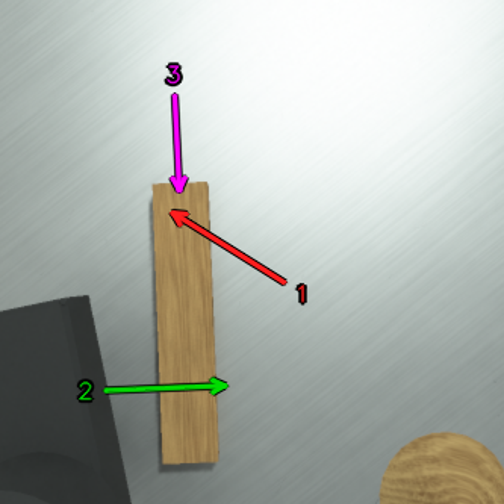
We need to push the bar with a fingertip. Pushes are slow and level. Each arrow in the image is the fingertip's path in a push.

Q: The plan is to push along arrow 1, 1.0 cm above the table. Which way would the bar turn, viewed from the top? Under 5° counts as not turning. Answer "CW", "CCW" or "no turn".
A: CCW

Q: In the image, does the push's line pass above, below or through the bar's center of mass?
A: Above it

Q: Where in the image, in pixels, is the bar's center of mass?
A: [186, 321]

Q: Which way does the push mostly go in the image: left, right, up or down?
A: left

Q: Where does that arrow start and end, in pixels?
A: From [284, 282] to [173, 212]
